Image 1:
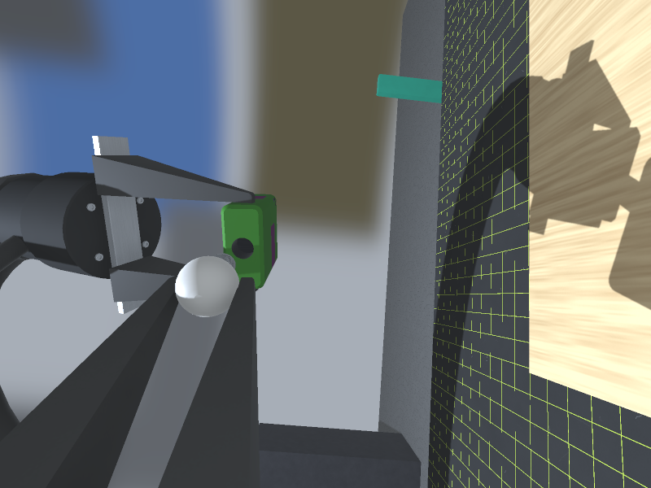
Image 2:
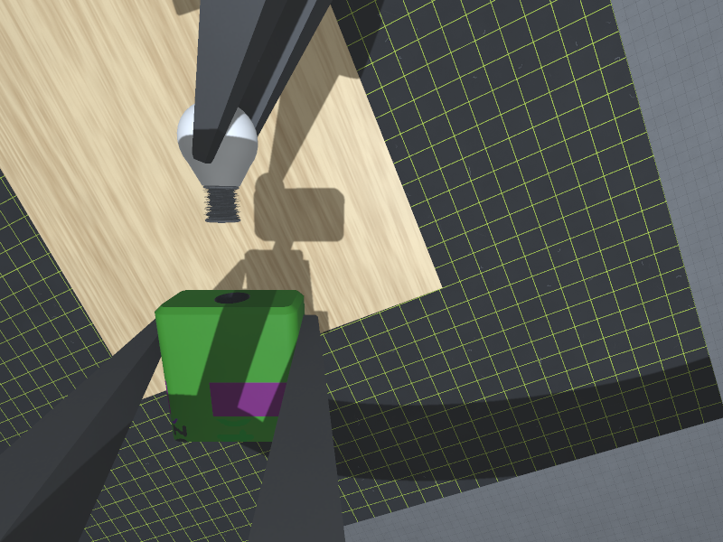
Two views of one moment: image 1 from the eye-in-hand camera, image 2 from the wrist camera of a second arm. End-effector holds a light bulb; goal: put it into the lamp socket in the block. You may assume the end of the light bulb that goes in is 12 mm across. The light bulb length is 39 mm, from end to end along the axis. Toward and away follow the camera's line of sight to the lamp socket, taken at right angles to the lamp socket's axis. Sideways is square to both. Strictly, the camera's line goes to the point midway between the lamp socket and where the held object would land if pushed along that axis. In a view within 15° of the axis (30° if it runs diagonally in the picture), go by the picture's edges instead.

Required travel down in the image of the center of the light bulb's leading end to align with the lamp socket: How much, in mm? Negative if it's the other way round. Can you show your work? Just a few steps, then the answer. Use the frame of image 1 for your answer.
Leading end at (223,264), lamp socket at (242,248)
Gap along the axis ≈ 28.5 mm
Pushed straight in, it lands at (238,248)
Its miss has a component of 0.1 px down in the image
Scale that way ≈ 1.7 px/mm
Offset = 0.1 / 1.7 = 0.1 mm
Final answer: -0.1
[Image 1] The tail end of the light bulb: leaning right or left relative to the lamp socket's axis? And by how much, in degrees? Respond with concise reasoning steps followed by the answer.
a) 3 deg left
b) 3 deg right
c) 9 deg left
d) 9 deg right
Leading end at (223,264)
30 mm back along its center line: (206,289)
If it were straight, that would be at (201,287)
The difference has a component of 4.3 px right
At about 2.48 px/mm, that's 4.3 / 2.48 = 1.7 mm
Its tail end leans asin(1.7 / 30) = 3° that way, so its leading end points left
Final answer: b
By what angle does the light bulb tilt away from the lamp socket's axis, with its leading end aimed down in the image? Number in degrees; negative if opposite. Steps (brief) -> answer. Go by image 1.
Leading end at (223,264)
30 mm back along its center line: (206,289)
If it were straight, that would be at (201,287)
The difference has a component of 1.6 px down in the image
At about 2.33 px/mm, that's 1.6 / 2.33 = 0.7 mm
Its tail end leans asin(0.7 / 30) = 1° that way, so its leading end points up in the image
Final answer: -1
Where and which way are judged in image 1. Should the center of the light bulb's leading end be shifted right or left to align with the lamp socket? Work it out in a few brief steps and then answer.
Leading end at (223,264), lamp socket at (242,248)
Gap along the axis ≈ 28.5 mm
Pushed straight in, it lands at (238,248)
Its miss has a component of 3.7 px left
Scale that way ≈ 1.76 px/mm
Offset = 3.7 / 1.76 = 2.1 mm
Final answer: Right
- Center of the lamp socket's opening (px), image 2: (232,297)
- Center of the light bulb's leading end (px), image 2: (223,221)
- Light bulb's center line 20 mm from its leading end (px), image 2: (220,161)
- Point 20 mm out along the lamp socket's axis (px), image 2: (227,244)
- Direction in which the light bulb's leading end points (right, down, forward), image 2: [-0.02, 0.98, 0.20]
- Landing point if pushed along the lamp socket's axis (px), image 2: (230,299)
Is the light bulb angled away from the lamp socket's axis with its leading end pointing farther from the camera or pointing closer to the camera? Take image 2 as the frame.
Closer
